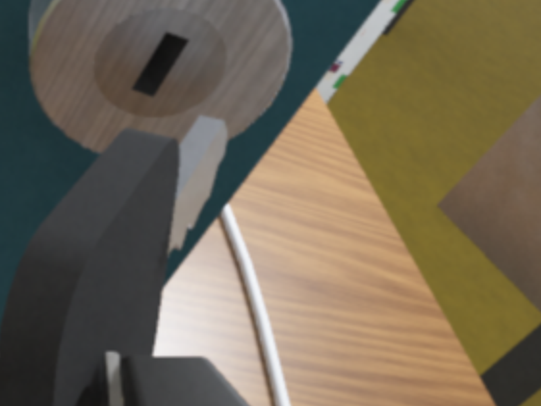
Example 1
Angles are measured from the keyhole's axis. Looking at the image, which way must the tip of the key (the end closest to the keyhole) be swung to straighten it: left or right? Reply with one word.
left
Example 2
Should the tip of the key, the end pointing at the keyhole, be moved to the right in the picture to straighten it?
No
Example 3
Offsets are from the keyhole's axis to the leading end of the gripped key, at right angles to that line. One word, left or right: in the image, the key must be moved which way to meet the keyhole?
left
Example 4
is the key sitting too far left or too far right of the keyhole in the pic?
too far right
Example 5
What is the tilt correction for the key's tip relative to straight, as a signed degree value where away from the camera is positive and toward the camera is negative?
-21°
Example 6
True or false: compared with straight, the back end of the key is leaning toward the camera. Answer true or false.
true
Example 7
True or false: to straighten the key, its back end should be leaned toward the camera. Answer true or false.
false
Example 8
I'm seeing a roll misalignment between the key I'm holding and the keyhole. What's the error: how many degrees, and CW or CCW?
23° CCW
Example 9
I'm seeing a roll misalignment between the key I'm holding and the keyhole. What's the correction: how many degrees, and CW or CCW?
23° CW
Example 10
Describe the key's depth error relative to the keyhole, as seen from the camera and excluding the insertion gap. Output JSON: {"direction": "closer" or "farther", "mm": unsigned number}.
{"direction": "farther", "mm": 6.2}
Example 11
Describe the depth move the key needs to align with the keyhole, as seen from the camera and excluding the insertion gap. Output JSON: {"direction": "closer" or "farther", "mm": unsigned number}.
{"direction": "closer", "mm": 6.2}
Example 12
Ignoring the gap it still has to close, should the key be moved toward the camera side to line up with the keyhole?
Yes
